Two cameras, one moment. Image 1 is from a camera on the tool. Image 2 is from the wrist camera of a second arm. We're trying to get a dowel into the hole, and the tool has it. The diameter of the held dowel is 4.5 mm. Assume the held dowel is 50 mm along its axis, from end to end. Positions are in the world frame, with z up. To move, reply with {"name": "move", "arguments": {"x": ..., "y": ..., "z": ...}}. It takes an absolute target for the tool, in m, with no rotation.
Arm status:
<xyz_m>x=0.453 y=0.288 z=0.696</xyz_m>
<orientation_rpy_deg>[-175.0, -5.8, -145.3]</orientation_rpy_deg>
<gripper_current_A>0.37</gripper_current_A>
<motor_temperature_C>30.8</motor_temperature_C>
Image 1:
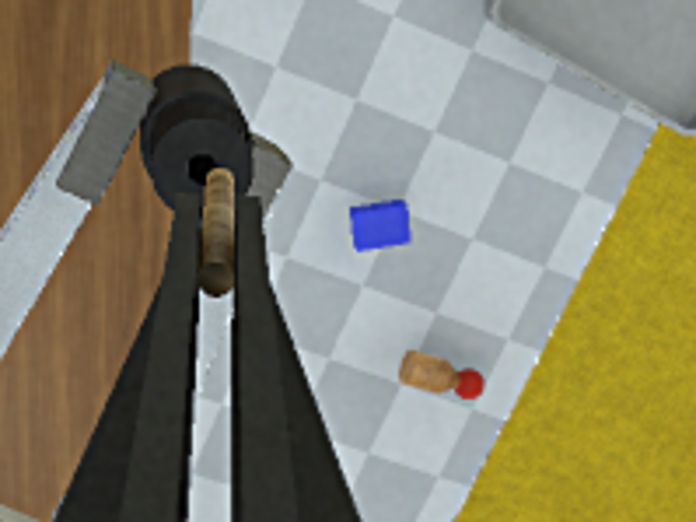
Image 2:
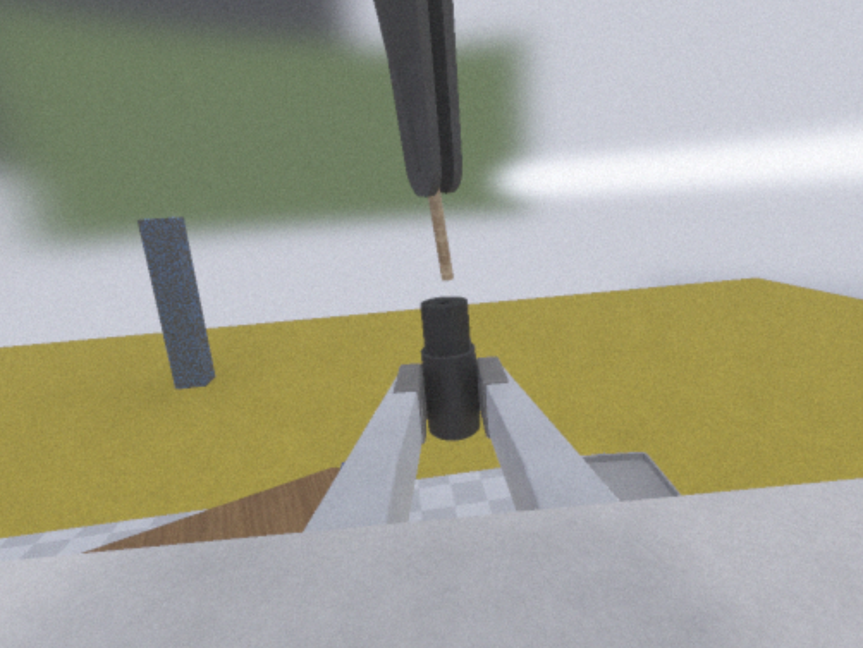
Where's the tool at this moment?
x=0.453 y=0.288 z=0.696
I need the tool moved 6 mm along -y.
{"name": "move", "arguments": {"x": 0.453, "y": 0.282, "z": 0.696}}
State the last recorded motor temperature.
30.8 C
